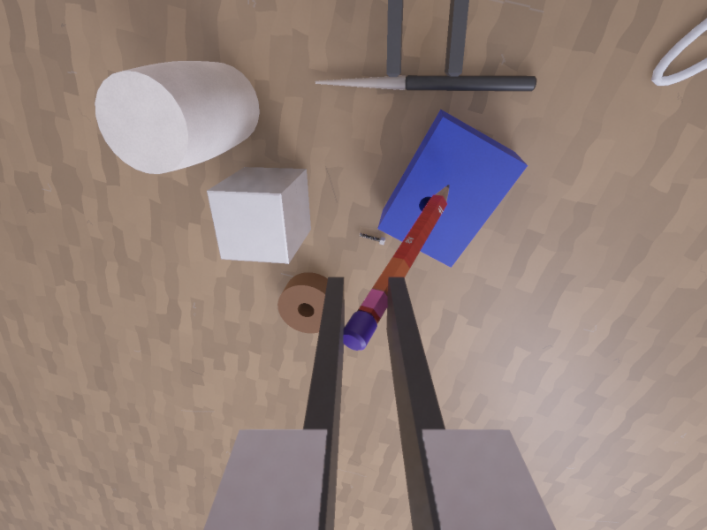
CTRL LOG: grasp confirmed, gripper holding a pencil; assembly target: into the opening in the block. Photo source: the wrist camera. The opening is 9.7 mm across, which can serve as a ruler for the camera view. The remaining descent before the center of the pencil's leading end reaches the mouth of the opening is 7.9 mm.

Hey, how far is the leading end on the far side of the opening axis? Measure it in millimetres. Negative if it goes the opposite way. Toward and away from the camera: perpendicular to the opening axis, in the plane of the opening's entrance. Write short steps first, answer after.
Leading end at x=448, y=185, opening at x=428, y=205
Gap along the axis ≈ 7.9 mm
Pushed straight in, it lands at x=447, y=180
Its miss has a component of 21.9 px closer to the camera
Scale that way ≈ 1.85 px/mm
Offset = 21.9 / 1.85 = 11.8 mm
Final answer: -11.8
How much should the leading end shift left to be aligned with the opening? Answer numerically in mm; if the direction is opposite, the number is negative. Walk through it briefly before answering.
Leading end at x=448, y=185, opening at x=428, y=205
Gap along the axis ≈ 7.9 mm
Pushed straight in, it lands at x=447, y=180
Its miss has a component of 22.0 px right
Scale that way ≈ 1.98 px/mm
Offset = 22.0 / 1.98 = 11.1 mm
Final answer: 11.1
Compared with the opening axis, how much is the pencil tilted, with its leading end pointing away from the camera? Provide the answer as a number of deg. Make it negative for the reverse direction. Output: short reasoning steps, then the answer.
Leading end at x=448, y=185
50 mm back along its center line: x=413, y=242
If it were straight, that would be at x=456, y=224
The difference has a component of 17.2 px farther from the camera
At about 2.33 px/mm, that's 17.2 / 2.33 = 7.4 mm
Its back end leans asin(7.4 / 50) = 9° that way, so its leading end points closer to the camera
Final answer: -9
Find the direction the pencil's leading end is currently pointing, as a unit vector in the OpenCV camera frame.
[0.45, -0.61, 0.66]
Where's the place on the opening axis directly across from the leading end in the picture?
x=428, y=210
